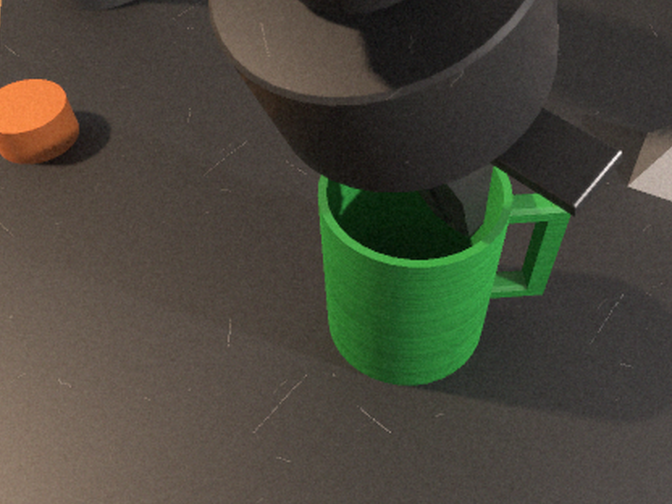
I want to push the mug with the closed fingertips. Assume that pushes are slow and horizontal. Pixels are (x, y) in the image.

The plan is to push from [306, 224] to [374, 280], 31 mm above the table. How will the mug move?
It slides, and turns counterclockwise by about 25° (seen from above).
